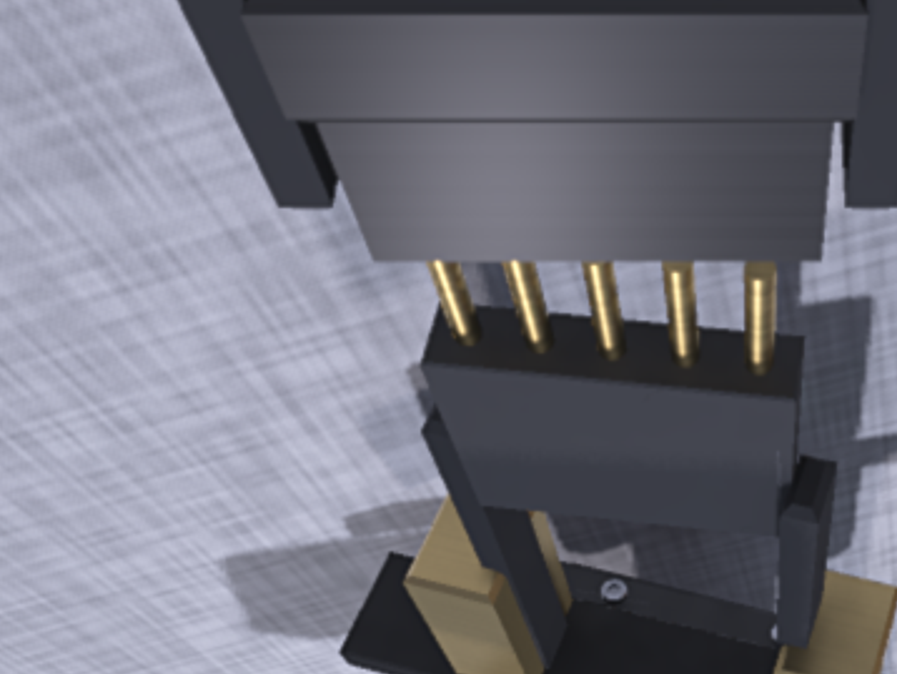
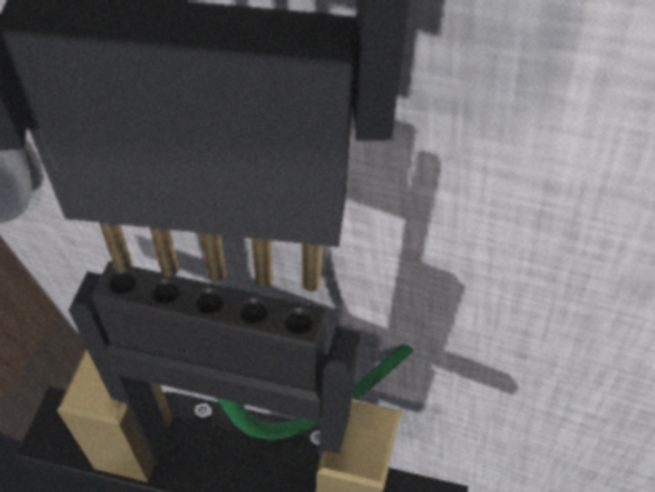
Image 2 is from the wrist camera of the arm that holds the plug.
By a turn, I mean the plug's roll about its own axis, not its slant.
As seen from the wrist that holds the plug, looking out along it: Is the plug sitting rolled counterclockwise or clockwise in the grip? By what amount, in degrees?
9° clockwise

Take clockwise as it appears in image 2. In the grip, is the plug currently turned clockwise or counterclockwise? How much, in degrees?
9° clockwise

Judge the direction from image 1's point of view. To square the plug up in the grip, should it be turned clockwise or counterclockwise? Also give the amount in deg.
9° clockwise

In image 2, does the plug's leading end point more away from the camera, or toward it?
away
